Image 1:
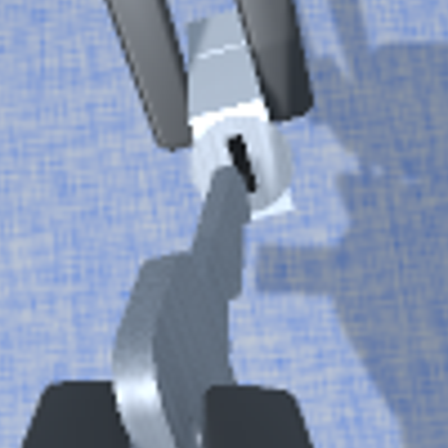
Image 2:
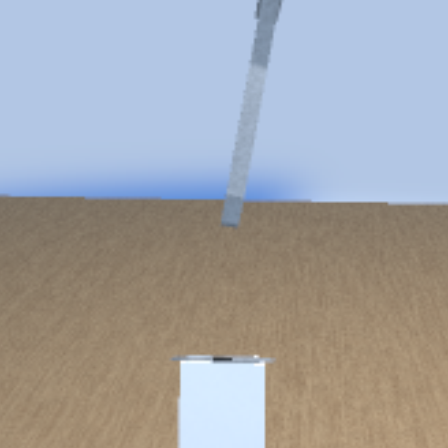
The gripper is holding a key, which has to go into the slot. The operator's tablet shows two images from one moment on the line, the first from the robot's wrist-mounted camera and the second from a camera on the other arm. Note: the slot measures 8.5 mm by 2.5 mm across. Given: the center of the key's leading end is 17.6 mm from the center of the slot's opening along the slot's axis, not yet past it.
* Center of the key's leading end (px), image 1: [236, 187]
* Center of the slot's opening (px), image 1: [241, 164]
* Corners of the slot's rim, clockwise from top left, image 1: [224, 138], [242, 133], [258, 190], [241, 195]
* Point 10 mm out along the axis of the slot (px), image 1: [246, 190]
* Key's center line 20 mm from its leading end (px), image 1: [217, 269]
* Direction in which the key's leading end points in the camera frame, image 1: [0.19, -0.26, 0.95]
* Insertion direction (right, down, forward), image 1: [0.04, -0.19, 0.98]
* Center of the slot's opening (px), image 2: [222, 359]
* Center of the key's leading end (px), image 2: [229, 225]
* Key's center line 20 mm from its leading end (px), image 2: [255, 81]
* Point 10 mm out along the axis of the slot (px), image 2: [223, 284]
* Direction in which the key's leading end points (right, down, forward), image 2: [-0.18, 0.97, -0.13]
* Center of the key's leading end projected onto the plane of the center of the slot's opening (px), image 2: [227, 361]
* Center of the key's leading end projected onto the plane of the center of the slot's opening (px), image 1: [230, 141]
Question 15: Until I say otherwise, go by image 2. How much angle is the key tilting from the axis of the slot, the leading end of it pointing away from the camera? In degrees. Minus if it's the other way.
-2
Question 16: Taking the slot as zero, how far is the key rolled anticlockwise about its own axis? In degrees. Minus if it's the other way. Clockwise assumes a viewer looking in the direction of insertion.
2
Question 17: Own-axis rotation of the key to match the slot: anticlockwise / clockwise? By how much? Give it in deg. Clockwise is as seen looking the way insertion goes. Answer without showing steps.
2 degrees clockwise
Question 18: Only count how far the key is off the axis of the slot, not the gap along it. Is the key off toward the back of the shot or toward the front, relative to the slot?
Toward the front
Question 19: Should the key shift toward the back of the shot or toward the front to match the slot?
Toward the back
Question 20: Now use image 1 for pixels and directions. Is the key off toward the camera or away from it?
toward
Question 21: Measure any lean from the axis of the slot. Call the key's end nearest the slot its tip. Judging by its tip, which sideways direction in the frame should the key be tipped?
Left
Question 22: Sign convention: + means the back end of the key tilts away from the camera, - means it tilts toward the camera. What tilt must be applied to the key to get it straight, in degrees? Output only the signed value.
-3
